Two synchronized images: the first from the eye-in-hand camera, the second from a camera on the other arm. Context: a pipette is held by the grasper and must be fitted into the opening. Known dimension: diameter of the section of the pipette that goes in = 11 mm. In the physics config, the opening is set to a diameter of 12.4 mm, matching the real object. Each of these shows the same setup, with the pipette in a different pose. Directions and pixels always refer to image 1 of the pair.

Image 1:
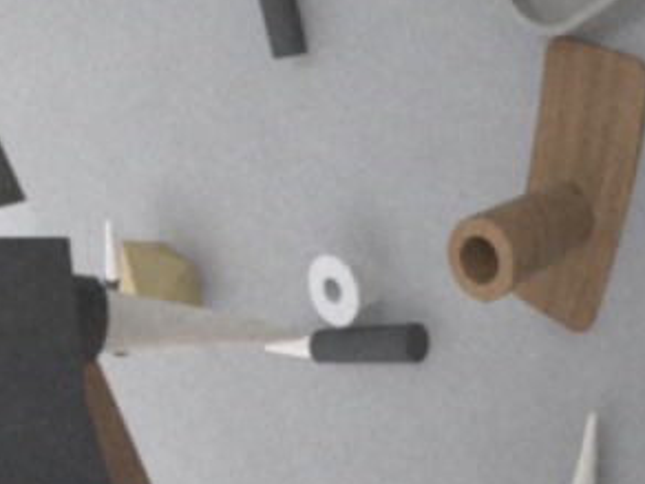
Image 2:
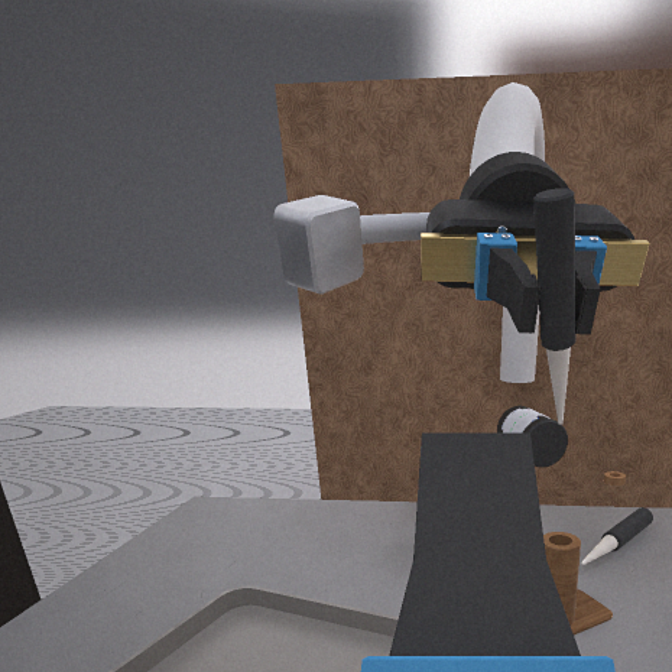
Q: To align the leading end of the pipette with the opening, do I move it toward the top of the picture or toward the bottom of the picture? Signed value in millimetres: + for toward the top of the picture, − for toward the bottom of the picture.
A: -1

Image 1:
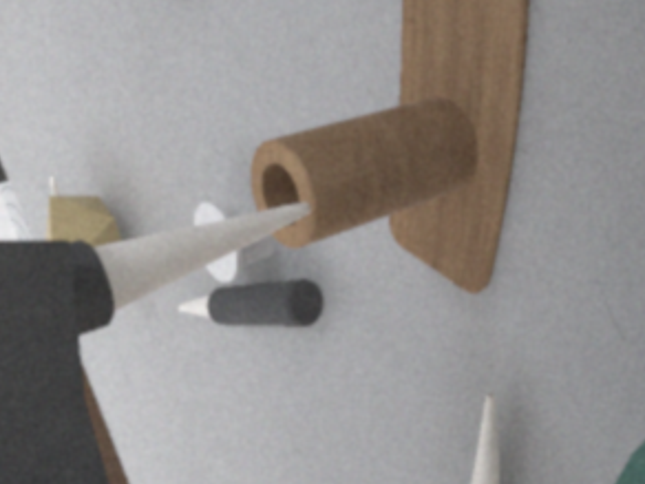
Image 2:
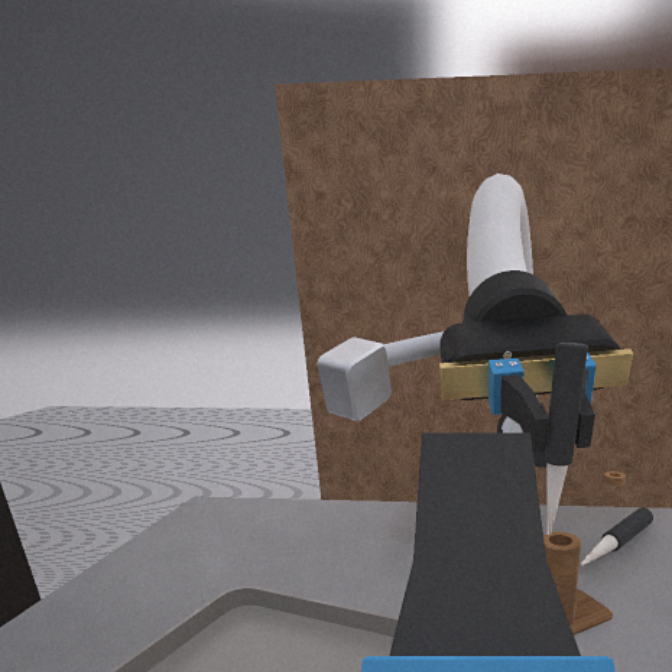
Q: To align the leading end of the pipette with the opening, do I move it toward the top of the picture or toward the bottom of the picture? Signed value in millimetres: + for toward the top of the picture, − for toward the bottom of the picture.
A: 4
